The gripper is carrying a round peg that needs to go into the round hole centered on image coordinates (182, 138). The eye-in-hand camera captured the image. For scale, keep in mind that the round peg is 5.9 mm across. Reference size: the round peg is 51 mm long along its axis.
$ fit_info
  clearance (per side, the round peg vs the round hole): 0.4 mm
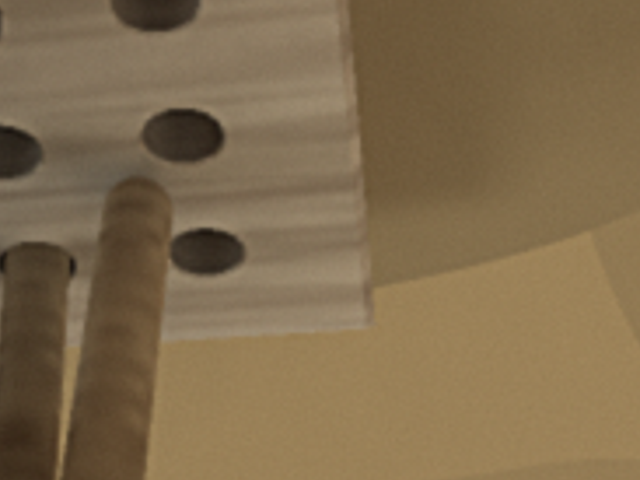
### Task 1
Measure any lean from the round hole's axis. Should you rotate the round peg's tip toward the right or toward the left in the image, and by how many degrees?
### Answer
Toward the left, 5°
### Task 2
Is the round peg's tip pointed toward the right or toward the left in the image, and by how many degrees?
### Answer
Toward the right, 5°
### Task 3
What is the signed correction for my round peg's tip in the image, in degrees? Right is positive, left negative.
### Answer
-5°
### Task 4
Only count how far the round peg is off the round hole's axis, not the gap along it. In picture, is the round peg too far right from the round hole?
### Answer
No
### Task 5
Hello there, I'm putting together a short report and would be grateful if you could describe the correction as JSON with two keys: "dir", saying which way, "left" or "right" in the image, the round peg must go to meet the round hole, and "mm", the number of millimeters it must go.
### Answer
{"dir": "right", "mm": 3}
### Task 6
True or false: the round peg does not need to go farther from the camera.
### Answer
True
